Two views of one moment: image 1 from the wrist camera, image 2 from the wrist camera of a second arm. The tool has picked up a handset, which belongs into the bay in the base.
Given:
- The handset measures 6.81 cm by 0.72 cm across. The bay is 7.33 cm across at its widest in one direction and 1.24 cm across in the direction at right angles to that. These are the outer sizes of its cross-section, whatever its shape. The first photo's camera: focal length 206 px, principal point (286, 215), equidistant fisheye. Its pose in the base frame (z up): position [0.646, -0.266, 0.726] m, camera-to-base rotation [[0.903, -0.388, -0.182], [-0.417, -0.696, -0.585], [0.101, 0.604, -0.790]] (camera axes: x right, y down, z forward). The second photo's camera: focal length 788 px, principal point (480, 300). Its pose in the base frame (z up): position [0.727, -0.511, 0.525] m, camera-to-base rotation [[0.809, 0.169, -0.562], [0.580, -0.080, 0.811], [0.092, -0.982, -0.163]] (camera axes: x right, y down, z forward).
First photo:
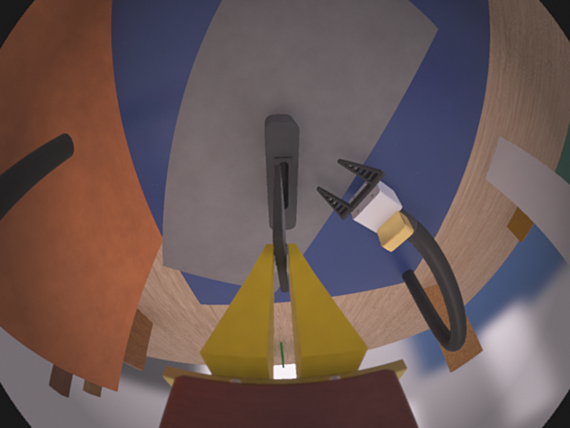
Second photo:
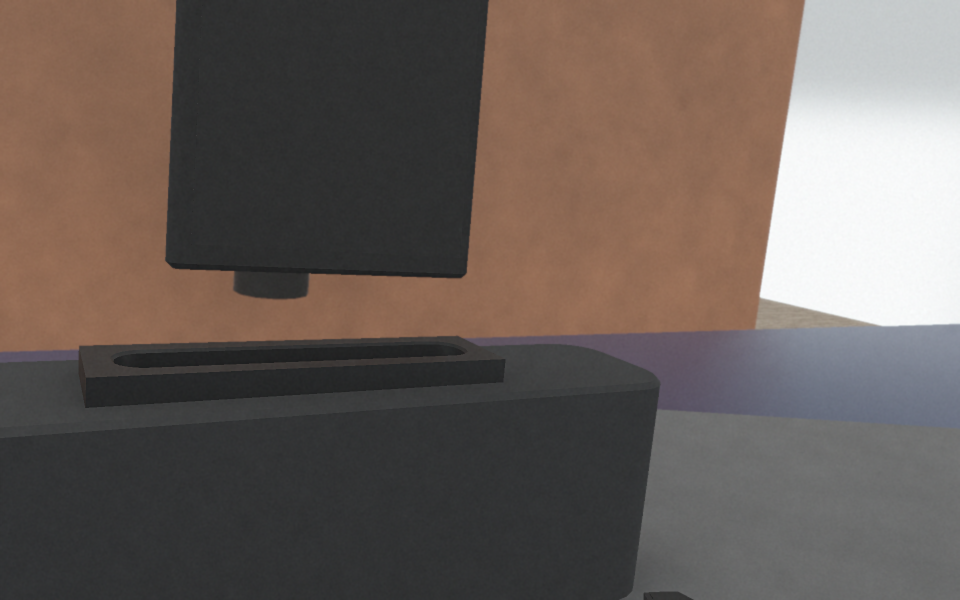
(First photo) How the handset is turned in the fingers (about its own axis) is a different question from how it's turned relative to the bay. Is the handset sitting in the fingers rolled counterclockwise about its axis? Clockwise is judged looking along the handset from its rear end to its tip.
yes
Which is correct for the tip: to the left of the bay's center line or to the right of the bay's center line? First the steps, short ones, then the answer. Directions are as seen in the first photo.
Tip at (279, 189), bay at (283, 187)
Gap along the axis ≈ 15.9 mm
Pushed straight in, it lands at (278, 183)
Its miss has a component of 4.0 px left
Scale that way ≈ 0.75 px/mm
Offset = 4.0 / 0.75 = 5.3 mm
=> left
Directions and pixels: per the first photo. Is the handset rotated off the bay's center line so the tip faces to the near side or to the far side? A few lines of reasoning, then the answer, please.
If it were straight, the handset would be seen about 30° from end-on
It's seen about 29° from end-on
Its rear end leans 30 - 29 = 1° to the near side, so its tip points to the far side
=> far side
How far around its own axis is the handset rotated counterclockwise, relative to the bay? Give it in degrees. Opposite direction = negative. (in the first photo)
4
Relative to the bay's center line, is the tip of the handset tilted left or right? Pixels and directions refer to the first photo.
right
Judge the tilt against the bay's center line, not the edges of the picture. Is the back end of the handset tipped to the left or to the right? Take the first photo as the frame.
left
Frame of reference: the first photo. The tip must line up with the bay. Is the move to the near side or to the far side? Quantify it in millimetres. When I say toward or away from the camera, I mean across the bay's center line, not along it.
far side, 7.2 mm
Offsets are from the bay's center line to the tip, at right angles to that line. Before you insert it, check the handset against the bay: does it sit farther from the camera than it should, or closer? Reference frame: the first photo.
Closer
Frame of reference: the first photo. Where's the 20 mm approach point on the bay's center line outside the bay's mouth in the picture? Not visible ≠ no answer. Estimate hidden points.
(285, 195)
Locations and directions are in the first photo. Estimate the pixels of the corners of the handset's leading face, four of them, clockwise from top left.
(275, 165), (279, 165), (283, 210), (280, 210)
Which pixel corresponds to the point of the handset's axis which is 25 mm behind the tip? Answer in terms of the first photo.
(280, 199)
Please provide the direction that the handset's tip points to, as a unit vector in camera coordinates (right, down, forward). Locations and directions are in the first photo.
[-0.04, -0.59, 0.81]
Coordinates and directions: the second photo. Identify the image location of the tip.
(330, 273)
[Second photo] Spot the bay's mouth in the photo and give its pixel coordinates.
(306, 352)
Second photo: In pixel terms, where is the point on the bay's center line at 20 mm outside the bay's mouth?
(311, 258)
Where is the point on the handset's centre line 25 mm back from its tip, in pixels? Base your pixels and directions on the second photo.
(338, 157)
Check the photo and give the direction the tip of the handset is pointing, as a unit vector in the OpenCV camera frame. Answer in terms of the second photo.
[-0.08, 0.99, 0.10]
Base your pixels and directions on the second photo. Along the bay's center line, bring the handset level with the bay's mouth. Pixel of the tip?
(326, 344)
